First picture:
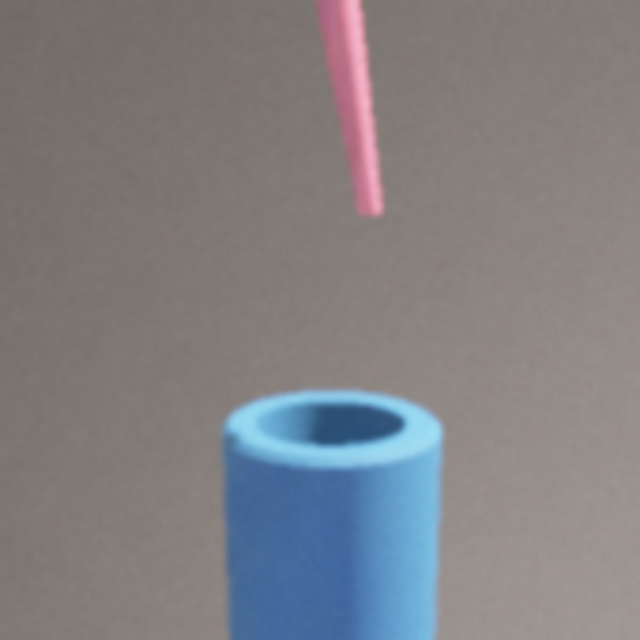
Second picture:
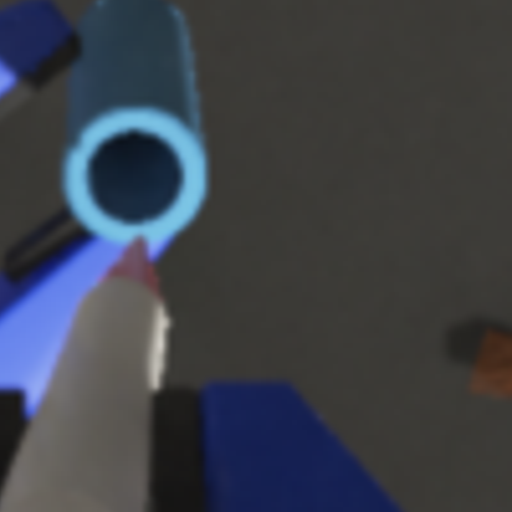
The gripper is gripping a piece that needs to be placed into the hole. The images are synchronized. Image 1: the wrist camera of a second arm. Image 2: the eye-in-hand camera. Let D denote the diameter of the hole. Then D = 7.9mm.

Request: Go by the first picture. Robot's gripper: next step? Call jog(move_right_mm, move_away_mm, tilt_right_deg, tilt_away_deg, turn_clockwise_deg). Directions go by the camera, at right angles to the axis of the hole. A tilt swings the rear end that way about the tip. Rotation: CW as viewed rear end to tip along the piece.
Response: jog(-1.9, 1.0, 10, -5, 0)
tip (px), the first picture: [369, 213]
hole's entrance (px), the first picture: [331, 422]
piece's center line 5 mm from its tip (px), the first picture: [352, 100]
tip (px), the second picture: [140, 240]
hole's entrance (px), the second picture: [134, 177]
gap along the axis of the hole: 10.5 mm
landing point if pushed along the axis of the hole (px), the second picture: [138, 202]
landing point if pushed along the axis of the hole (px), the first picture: [367, 428]
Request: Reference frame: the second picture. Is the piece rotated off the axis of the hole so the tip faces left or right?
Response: right
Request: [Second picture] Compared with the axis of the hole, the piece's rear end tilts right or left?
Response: left
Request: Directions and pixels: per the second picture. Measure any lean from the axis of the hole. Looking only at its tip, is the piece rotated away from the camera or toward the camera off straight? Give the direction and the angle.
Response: Away from the camera, 11°
